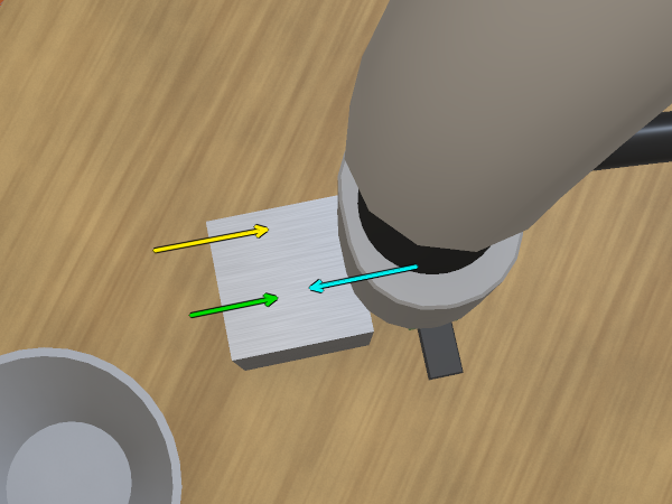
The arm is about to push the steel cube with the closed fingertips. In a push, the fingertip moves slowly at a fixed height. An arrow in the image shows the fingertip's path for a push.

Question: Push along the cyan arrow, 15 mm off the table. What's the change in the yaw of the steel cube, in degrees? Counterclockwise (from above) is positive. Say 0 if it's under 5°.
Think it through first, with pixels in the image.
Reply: The push goes from (415, 266) to (311, 287).
In the image, it goes mostly left.
The center of mass is at (292, 286). Projected to the push's height, it's at (293, 291).
The push's line passes through the center of mass.
Pushing left, through the center of mass, slides it with almost no turn.
Answer: 0
